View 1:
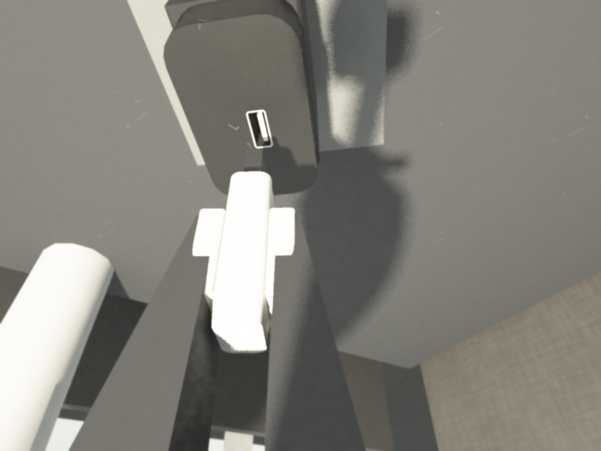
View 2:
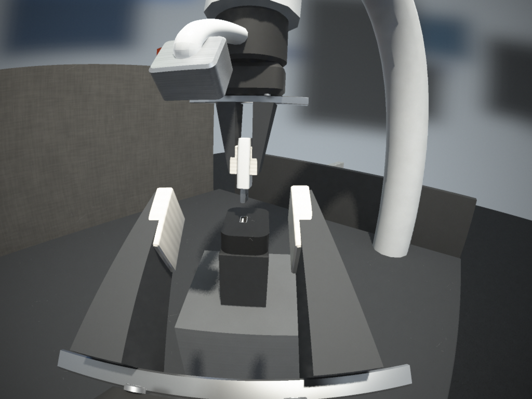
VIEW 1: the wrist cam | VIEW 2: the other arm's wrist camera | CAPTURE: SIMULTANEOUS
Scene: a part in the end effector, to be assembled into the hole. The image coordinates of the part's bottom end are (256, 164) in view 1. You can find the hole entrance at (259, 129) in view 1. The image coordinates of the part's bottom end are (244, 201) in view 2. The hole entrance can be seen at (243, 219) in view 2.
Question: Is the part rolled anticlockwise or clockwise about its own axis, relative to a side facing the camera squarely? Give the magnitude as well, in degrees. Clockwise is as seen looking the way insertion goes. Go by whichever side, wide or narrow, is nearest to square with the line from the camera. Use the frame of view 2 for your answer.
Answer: Can't tell exactly from this view: somewhere between 39° clockwise and 6° clockwise. A closer look or another angle would help.

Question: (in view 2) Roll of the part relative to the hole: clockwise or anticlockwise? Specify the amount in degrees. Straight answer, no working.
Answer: 8° clockwise

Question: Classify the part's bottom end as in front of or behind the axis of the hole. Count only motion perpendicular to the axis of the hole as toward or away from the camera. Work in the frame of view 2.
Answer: Behind

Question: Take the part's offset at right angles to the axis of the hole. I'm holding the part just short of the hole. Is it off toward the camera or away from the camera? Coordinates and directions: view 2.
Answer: It's off away from the camera.

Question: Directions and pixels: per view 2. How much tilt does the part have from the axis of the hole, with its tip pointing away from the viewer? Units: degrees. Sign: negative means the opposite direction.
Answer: -3

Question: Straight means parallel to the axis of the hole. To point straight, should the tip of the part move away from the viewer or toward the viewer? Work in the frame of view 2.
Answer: away
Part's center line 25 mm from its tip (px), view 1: (250, 233)
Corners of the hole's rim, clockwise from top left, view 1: (247, 112), (263, 110), (271, 145), (256, 147)
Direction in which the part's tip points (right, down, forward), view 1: [-0.01, -0.77, 0.63]
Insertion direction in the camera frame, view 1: [0.01, -0.74, 0.67]
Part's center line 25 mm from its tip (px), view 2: (244, 171)
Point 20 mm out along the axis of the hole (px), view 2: (244, 196)
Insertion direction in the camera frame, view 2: [-0.05, 0.95, 0.32]
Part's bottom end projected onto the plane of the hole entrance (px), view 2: (243, 218)
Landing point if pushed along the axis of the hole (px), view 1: (260, 132)
